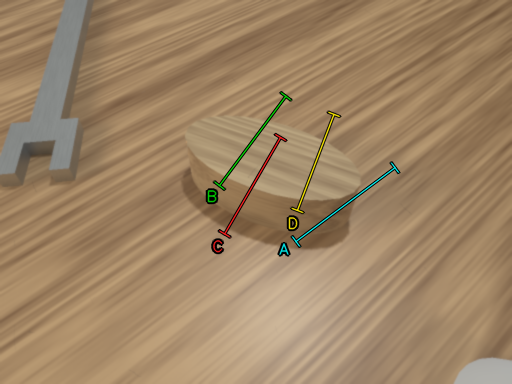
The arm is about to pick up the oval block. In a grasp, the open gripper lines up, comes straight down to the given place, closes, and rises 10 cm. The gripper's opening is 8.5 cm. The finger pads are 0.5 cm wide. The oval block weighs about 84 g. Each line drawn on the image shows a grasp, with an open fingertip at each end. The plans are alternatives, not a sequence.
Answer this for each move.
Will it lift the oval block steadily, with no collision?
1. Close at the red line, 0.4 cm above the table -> Yes.
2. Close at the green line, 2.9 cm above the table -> Yes.
